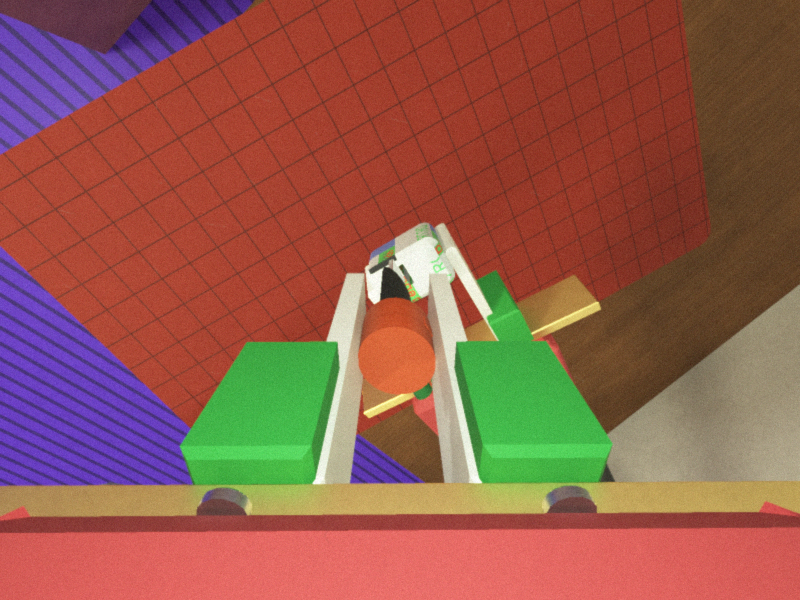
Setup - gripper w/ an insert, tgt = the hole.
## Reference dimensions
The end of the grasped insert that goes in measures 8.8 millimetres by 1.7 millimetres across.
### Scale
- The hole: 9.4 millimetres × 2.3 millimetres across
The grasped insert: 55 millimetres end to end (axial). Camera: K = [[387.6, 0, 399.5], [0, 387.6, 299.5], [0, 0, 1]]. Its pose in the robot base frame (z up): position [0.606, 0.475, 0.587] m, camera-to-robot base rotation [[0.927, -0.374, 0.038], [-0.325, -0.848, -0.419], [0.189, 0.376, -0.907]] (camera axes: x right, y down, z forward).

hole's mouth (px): (406, 274)
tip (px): (396, 269)
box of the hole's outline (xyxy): [397, 263, 414, 285]
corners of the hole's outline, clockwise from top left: (397, 266), (402, 263), (414, 282), (410, 285)
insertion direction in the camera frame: [-0.01, -0.44, 0.90]
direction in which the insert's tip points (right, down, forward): [-0.01, -0.44, 0.90]
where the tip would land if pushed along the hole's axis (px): (396, 256)
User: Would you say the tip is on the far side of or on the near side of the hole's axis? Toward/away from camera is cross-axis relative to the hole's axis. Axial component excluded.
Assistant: near side
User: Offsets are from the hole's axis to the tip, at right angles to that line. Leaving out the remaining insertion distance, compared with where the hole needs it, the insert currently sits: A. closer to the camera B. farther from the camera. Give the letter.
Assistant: A
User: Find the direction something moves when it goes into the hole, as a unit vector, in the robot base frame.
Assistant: [0.19, 0.00, -0.98]
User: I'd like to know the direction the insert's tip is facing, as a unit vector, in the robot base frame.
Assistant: [0.19, 0.00, -0.98]
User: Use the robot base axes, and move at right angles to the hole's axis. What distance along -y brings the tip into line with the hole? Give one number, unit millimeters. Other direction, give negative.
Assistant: 8.3
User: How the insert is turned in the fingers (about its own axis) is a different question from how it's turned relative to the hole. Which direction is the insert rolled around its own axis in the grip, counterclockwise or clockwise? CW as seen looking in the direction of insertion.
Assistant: counterclockwise
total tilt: 0 deg
